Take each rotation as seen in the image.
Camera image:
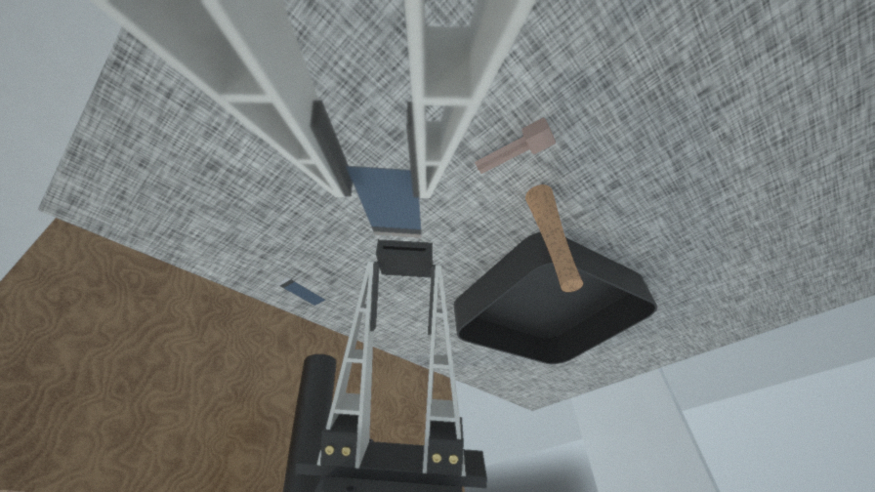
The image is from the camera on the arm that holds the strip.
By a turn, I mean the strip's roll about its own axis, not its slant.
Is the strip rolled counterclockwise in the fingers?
No
